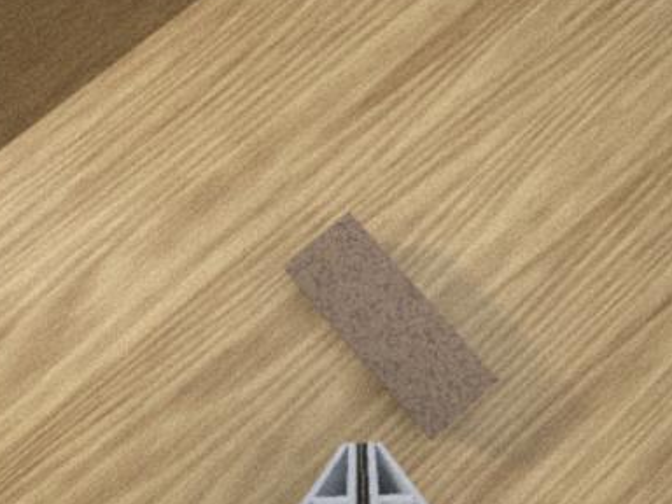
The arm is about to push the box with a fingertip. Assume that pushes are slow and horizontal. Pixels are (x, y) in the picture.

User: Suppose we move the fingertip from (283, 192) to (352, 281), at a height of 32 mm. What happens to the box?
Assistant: It slides along with almost no turn.
